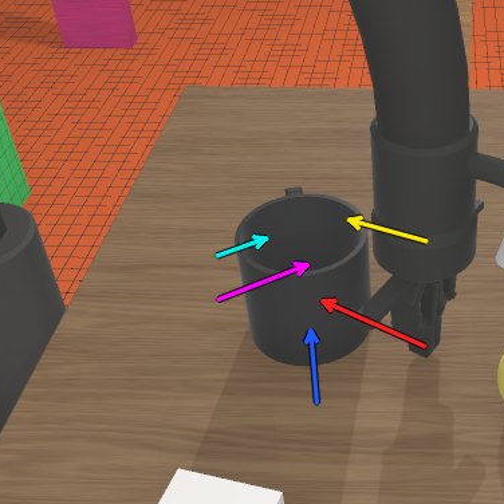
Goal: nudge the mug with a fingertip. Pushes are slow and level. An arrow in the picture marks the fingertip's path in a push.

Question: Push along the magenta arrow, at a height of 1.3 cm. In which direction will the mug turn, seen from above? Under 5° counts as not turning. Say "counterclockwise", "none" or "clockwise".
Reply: clockwise
